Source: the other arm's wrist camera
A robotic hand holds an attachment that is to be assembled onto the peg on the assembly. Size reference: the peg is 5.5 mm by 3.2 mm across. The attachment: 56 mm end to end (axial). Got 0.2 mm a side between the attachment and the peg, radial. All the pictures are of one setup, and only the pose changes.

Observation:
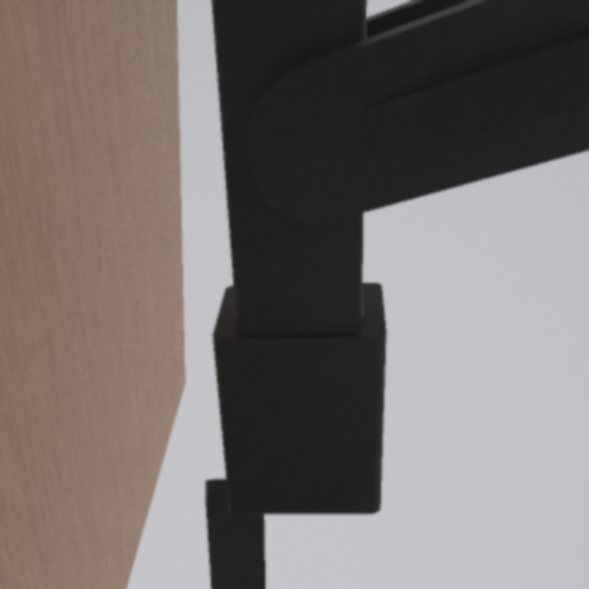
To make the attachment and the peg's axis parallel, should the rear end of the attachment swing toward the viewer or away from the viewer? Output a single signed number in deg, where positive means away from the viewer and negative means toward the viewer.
+1
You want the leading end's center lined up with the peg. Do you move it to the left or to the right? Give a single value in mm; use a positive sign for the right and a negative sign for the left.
-7
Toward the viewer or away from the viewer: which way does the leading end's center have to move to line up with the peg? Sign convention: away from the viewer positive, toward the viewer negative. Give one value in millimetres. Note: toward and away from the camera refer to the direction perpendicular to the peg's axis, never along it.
0
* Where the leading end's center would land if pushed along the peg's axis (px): (306, 486)

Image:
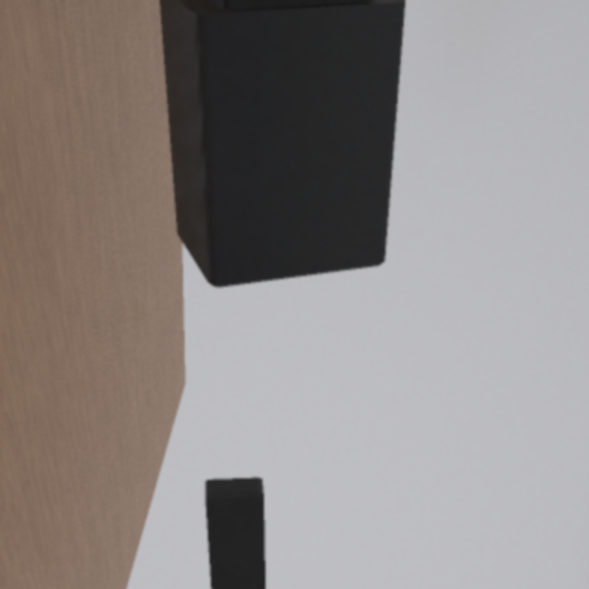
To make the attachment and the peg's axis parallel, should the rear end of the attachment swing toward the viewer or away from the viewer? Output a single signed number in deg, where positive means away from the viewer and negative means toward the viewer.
+4
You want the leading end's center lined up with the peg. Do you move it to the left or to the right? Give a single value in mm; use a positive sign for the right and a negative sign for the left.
-4
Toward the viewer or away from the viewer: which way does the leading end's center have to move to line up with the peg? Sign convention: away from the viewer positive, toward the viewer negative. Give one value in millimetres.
+3
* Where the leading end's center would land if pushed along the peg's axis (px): (279, 499)

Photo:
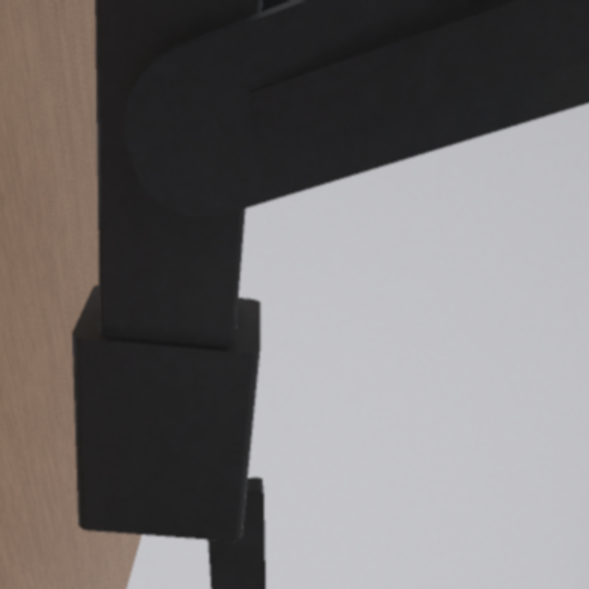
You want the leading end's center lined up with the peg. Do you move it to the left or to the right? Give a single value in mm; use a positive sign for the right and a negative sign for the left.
+6
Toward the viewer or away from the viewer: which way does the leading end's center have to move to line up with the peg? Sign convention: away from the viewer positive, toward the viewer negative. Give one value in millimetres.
+5
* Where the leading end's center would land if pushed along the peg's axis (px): (167, 519)

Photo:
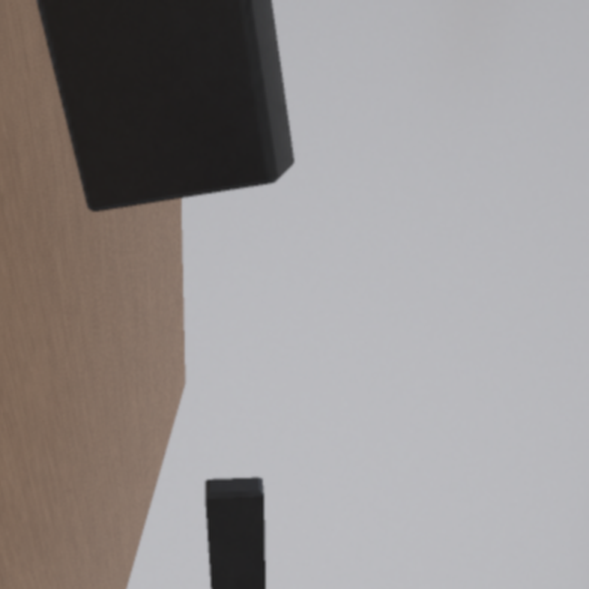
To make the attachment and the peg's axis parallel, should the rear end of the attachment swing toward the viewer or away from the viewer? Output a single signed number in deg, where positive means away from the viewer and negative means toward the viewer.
-9
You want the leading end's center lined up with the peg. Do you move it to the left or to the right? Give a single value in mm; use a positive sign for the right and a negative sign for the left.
+2
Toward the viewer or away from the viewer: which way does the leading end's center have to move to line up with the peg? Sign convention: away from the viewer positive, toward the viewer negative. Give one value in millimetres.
+3
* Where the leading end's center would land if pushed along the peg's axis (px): (215, 503)

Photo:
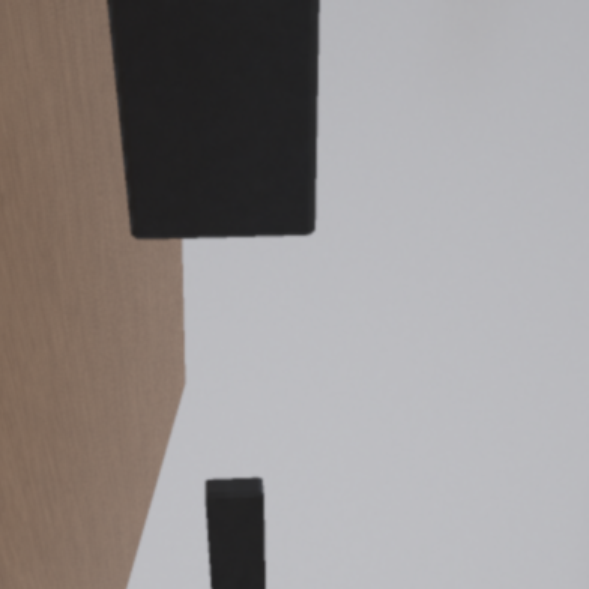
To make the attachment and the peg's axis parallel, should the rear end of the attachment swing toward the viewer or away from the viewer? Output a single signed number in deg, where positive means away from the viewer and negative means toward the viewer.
0
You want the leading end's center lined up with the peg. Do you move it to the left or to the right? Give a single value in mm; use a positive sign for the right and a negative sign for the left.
0
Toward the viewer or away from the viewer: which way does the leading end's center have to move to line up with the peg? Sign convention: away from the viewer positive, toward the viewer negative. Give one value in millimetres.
0
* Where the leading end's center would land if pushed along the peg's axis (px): (234, 484)

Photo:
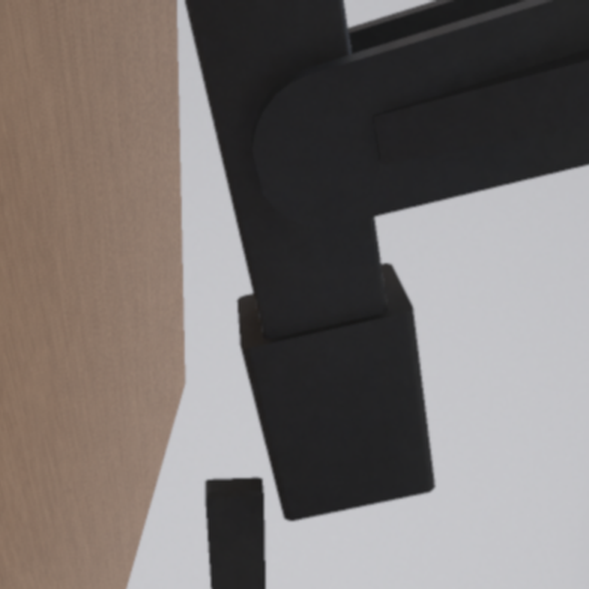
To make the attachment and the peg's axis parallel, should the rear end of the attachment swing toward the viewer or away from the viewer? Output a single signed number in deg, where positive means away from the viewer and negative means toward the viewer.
+1
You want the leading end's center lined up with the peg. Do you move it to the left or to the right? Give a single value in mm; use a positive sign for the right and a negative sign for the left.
-11
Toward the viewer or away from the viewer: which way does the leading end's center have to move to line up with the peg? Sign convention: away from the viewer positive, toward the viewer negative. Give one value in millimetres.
+1
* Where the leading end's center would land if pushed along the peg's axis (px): (351, 488)

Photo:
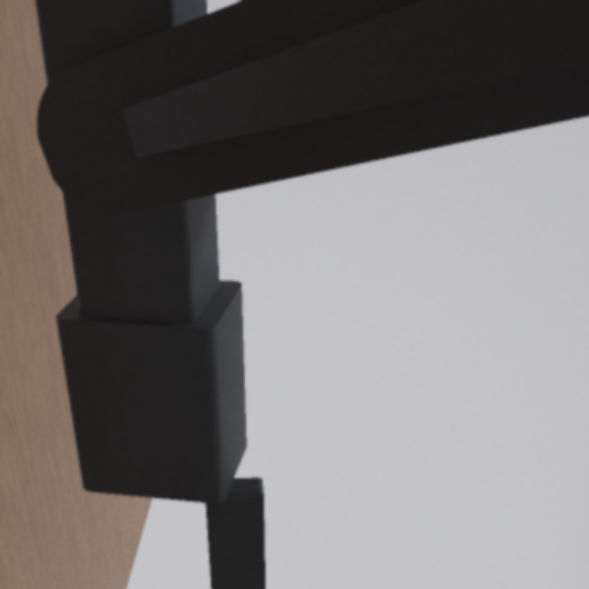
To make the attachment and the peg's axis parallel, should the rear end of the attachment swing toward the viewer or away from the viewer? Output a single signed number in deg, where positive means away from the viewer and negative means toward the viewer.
0
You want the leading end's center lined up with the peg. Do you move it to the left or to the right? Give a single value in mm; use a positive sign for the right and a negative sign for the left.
+6
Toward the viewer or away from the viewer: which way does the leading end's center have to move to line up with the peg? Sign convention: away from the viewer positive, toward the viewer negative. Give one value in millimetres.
-3
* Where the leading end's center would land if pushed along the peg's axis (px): (168, 470)

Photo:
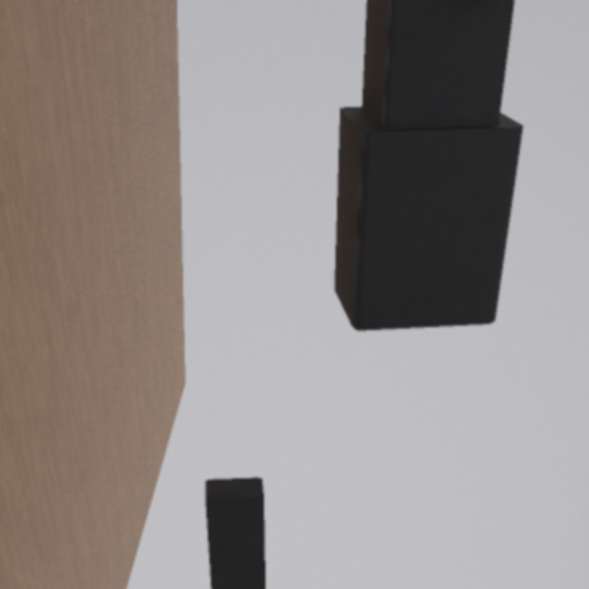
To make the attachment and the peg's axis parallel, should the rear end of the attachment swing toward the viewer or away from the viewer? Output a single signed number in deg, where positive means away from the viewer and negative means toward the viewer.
0
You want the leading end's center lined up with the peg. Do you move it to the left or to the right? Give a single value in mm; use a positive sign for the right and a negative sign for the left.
-16
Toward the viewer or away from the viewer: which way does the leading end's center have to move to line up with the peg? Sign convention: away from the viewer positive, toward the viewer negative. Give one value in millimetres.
-13
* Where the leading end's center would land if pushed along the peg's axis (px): (401, 422)
